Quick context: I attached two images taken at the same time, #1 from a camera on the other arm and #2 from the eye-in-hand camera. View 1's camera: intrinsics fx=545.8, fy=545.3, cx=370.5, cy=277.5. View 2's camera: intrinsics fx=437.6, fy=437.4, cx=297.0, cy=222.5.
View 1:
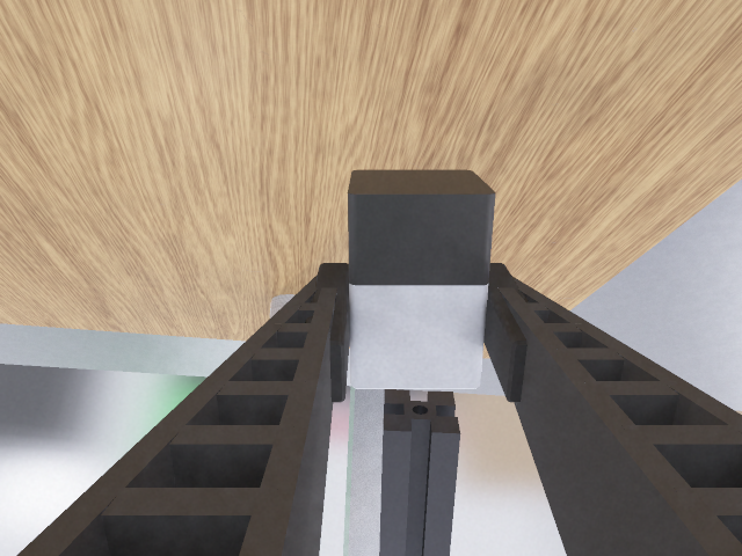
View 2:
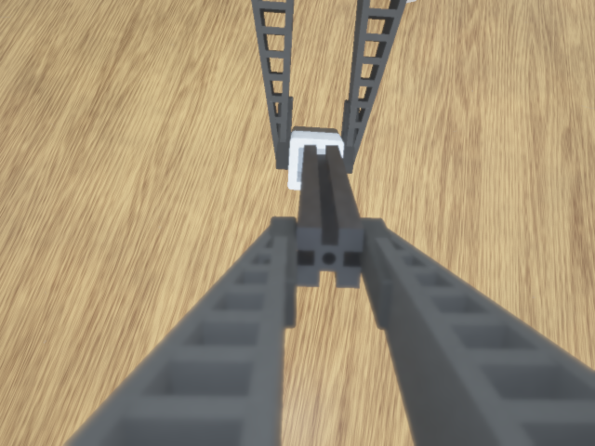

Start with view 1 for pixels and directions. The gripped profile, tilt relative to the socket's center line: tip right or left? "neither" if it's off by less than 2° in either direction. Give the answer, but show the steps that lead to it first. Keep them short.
Tip at (420, 409)
30 mm back along its center line: (413, 523)
If it were straight, that would be at (415, 523)
The difference has a component of 2.3 px left
At about 4.45 px/mm, that's 2.3 / 4.45 = 0.5 mm
Its back end leans asin(0.5 / 30) = 1° that way, so its tip points right
Answer: neither

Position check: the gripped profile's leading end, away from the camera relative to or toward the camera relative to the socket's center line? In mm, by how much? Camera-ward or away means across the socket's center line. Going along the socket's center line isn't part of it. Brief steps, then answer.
View 1: tip at (420, 409), socket at (411, 358)
View 2: tip at (320, 161), socket at (315, 165)
Let g be the gap along the axis, d the offset away from view 1's camera, and s the offset to the right in view 1
s ≈ 2.1 mm
In view 1 it looks 10.5 mm out along the axis: 0.88 g - 0.48 d + 0.01 s = 10.5
In view 2 it looks -1.6 mm out along the axis: 0.23 g + 0.97 d + 0.08 s = -1.6
Solving: g = 9.7 mm, d = -4.1 mm
Answer: 4.1 mm toward
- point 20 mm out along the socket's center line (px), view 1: (409, 438)
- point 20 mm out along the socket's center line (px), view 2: (316, 176)
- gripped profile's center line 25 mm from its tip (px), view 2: (321, 176)
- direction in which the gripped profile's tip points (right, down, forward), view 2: [0.03, -0.35, 0.93]
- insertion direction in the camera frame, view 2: [0.01, -0.36, 0.93]
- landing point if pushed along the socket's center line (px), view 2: (319, 156)
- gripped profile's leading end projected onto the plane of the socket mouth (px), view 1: (421, 368)
